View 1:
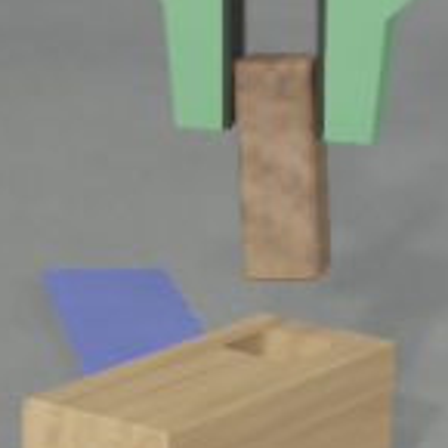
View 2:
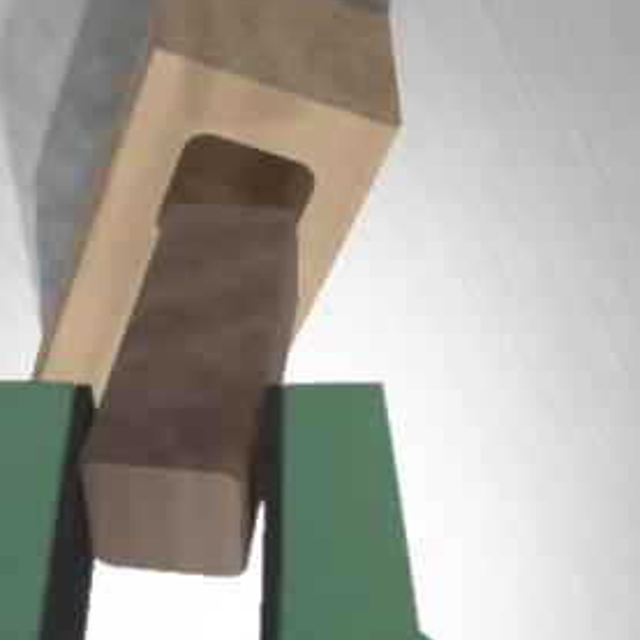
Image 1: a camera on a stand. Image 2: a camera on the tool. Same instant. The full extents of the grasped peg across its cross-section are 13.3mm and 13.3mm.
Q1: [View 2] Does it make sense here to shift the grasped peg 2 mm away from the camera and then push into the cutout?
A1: No. Tilt the grasped peg's back end 5° right, pivoting on its tip. Turn it 21° clockwise, as seen from its back end. Then make that move, and slide it straight in.
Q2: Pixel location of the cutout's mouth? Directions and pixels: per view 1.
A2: (279, 345)
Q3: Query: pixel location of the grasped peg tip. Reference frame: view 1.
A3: (287, 273)
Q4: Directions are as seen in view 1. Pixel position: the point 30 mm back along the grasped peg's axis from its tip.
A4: (280, 98)
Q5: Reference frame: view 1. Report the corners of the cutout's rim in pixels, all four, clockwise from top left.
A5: (217, 346), (267, 328), (341, 344), (292, 363)
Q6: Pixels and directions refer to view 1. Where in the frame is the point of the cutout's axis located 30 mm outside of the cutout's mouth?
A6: (286, 173)
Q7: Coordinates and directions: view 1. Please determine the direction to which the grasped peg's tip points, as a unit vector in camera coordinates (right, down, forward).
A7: [0.04, 0.99, 0.15]
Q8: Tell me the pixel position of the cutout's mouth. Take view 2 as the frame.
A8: (234, 203)
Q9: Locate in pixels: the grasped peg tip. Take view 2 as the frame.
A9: (233, 258)
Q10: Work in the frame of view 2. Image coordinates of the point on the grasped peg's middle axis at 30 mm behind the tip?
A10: (179, 462)
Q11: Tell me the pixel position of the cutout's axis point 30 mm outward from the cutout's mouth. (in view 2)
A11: (215, 386)
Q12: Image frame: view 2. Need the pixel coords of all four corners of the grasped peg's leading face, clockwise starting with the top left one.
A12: (170, 204), (292, 210), (293, 309), (177, 302)
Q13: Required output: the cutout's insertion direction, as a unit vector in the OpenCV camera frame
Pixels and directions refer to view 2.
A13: [0.11, -0.50, 0.86]
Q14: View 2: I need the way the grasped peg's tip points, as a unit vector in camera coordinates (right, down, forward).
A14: [0.20, -0.47, 0.86]
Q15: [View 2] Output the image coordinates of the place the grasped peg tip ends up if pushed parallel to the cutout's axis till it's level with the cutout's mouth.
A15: (239, 191)
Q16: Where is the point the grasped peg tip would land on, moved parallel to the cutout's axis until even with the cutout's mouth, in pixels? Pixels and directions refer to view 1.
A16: (285, 343)
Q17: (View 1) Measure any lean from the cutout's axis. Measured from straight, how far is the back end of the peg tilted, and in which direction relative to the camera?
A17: 3°, away from the camera
